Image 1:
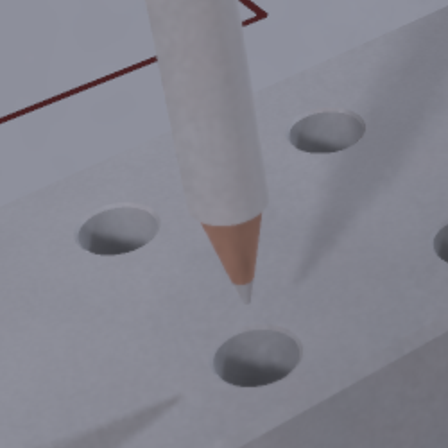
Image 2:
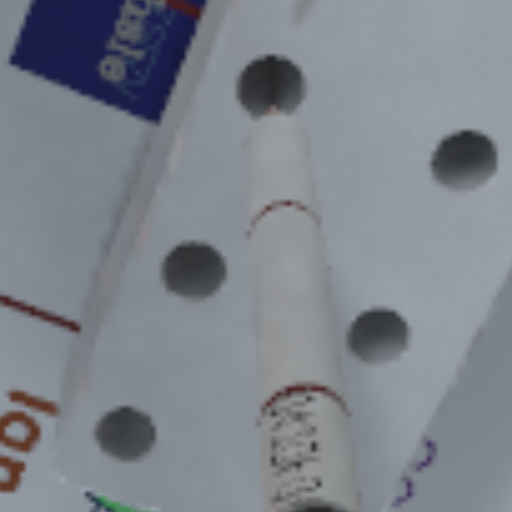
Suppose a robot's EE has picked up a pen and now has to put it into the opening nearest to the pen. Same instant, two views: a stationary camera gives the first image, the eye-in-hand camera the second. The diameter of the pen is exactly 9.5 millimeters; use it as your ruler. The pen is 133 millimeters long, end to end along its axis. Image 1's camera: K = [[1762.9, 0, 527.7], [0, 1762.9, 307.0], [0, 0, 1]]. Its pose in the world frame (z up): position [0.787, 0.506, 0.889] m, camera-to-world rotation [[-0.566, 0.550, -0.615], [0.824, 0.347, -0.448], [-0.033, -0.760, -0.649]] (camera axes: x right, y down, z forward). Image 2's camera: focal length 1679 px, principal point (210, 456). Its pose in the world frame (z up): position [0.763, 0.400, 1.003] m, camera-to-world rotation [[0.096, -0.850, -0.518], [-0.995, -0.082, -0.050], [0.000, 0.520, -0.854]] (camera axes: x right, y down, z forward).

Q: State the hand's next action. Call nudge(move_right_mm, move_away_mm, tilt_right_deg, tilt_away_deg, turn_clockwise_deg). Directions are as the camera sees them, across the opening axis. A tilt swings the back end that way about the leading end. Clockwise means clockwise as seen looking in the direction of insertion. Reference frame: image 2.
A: nudge(0.0, -0.1, 0, 0, 0)
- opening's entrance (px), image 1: (256, 355)
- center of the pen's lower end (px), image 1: (246, 301)
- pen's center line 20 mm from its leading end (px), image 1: (222, 167)
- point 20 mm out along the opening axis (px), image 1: (233, 227)
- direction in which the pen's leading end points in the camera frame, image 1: [0.03, 0.76, 0.65]
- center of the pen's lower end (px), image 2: (273, 108)
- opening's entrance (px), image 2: (271, 89)
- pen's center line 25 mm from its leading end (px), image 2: (279, 168)
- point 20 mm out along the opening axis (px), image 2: (275, 134)
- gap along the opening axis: 9 mm
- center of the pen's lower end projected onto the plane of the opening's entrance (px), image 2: (271, 90)
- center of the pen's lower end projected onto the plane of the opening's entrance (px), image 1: (256, 354)
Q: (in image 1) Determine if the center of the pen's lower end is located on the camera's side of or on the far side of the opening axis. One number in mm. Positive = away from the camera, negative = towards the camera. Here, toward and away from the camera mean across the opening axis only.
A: 0
